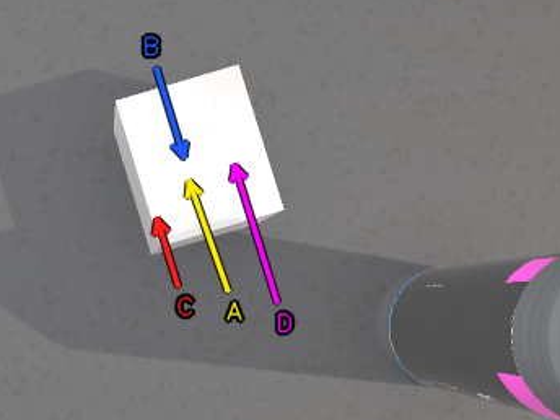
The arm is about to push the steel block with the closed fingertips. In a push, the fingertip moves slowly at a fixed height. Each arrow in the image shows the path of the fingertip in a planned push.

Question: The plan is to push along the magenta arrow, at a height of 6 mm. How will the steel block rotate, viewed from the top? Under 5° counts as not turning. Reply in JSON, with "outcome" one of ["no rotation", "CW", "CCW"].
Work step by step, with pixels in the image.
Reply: The push goes from (277, 301) to (234, 166).
In the image, it goes mostly up.
The center of mass is at (191, 166). Projected to the push's height, it's at (186, 174).
The push's line passes right of the center of mass.
Pushing up, right of the center of mass, turns it counterclockwise.
Answer: {"outcome": "CCW"}
